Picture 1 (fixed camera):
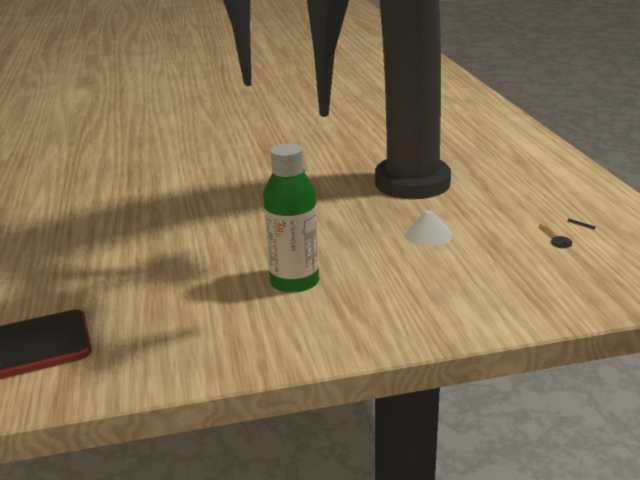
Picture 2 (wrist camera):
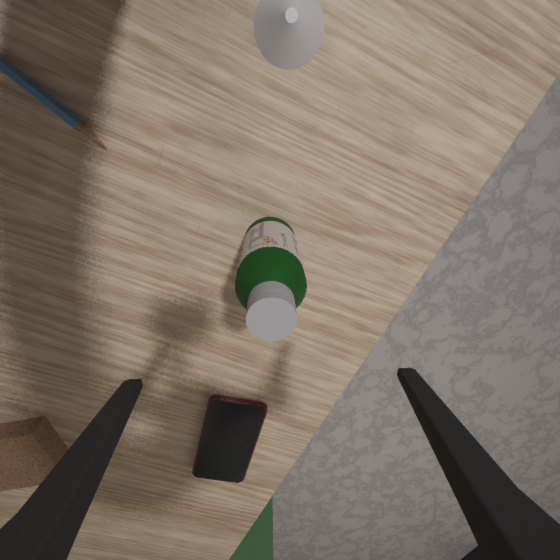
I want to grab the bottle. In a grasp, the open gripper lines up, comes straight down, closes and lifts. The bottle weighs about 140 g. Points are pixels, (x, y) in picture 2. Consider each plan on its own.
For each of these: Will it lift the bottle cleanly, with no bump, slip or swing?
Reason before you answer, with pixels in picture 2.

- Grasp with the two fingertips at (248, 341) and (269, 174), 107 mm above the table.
Way in: clear.
The fingers overlap it by 26 mm from their tips.
They only catch its edge, so the first finger pushes it aside.
Answer: No.

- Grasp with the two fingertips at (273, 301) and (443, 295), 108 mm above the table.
Way in: a finger hits the bottle at (273, 326).
Answer: No.

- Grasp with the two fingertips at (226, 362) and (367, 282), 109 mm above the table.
Way in: clear.
Between the pads: nothing. They close 6 mm to the side of it.
Answer: No.

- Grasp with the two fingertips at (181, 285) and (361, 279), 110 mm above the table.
Way in: clear.
The fingers overlap it by 22 mm from their tips.
They meet a corner or a slope.
That's too steep for friction to hold.
Answer: No.

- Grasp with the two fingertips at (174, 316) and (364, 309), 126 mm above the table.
Way in: clear.
The fingers overlap it by 7 mm from their tips.
Width at the pads: 27 mm
Once gripped, the pads press on it head-on.
Weight: about 140 g
Center of mass: (270, 266), 1 mm horizontally from the middle of where it's gripped
The pads can hold that.
Answer: Yes.
